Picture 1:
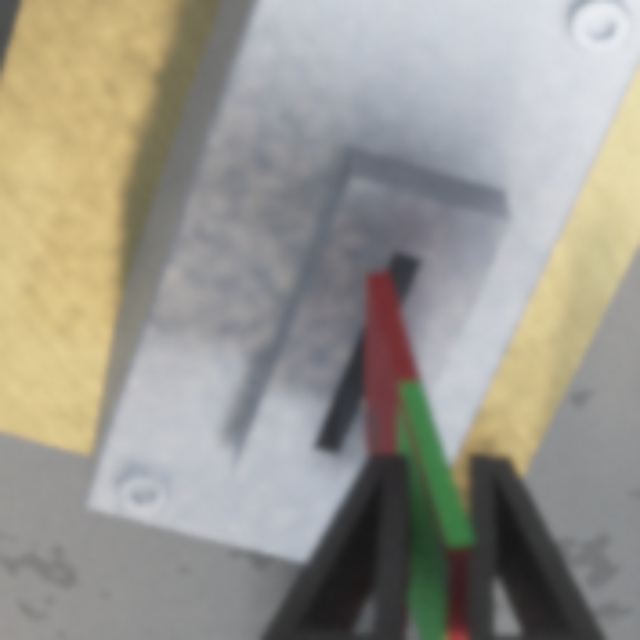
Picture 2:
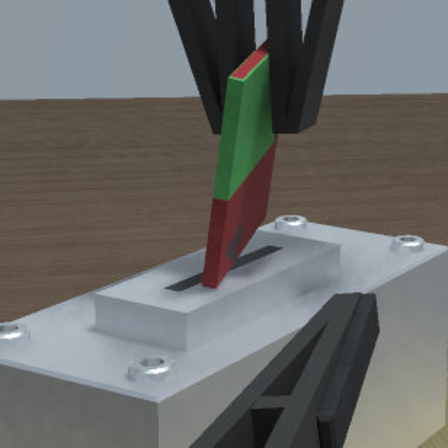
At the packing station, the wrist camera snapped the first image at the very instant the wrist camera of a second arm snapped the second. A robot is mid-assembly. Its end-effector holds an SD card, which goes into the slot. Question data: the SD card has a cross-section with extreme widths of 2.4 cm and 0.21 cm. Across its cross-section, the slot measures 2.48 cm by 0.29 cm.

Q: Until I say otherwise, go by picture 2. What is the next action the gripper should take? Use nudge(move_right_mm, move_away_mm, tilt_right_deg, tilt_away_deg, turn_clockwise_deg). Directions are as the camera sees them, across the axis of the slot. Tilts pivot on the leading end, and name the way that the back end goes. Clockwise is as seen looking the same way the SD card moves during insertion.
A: nudge(-1.2, -0.8, -7, 13, 20)
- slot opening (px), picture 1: [365, 357]
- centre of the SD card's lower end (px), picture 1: [375, 362]
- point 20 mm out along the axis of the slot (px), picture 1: [369, 492]
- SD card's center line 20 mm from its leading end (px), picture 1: [423, 523]
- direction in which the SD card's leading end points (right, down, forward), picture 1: [-0.24, -0.58, 0.78]
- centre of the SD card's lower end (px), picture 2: [235, 250]
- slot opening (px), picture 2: [226, 267]
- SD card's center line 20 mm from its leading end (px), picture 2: [252, 128]
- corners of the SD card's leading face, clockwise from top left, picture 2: [252, 215], [265, 218], [216, 290], [201, 286]
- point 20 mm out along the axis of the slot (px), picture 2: [225, 135]
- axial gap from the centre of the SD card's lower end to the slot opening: 2.3 mm
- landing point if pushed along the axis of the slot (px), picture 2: [235, 265]
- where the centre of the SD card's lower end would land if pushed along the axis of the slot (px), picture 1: [375, 347]
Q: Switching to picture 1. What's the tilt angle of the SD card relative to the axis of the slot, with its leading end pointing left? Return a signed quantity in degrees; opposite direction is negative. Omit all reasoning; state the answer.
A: 10
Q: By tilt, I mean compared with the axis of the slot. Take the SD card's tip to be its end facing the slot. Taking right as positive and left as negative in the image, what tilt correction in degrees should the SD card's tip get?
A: 10°
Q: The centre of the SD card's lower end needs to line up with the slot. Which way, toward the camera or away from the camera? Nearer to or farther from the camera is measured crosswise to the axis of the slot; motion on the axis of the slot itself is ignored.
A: away
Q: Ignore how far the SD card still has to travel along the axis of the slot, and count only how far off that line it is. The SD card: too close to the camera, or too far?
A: Too close
